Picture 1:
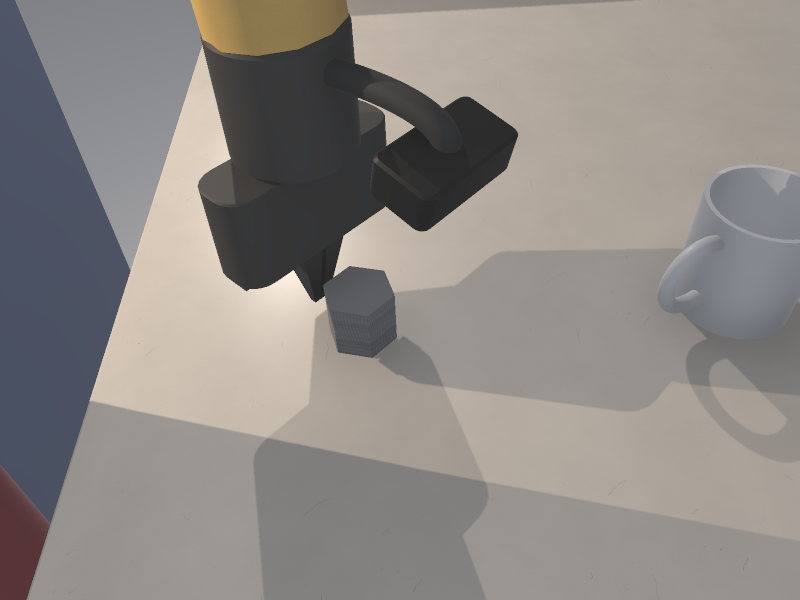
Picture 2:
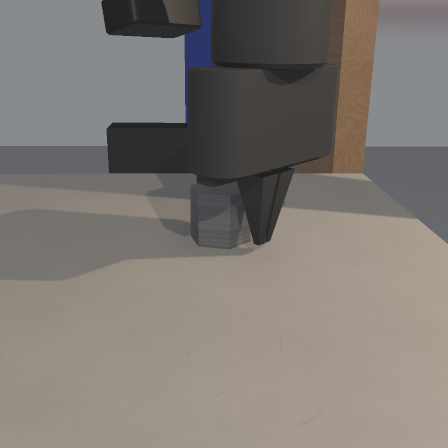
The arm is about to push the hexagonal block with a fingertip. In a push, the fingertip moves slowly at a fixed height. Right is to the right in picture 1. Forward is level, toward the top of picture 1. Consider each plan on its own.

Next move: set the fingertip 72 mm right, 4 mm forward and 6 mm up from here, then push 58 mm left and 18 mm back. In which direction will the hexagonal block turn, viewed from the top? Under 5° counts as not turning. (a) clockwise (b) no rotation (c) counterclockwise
c

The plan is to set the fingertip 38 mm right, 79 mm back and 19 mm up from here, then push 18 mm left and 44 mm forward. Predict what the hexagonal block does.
It slides, and turns clockwise by about 25° (seen from above).

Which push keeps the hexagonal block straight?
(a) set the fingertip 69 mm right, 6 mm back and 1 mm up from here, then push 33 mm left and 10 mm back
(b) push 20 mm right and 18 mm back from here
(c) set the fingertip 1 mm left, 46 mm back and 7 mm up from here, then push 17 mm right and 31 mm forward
(b)

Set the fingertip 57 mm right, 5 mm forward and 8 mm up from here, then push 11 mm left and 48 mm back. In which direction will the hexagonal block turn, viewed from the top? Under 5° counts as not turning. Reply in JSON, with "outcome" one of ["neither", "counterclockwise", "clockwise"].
{"outcome": "clockwise"}

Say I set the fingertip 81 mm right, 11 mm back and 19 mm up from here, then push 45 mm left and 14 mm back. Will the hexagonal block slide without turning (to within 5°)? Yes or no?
Yes

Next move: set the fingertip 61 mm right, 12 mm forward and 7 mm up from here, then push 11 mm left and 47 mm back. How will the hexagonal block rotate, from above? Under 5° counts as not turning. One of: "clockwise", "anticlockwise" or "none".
clockwise
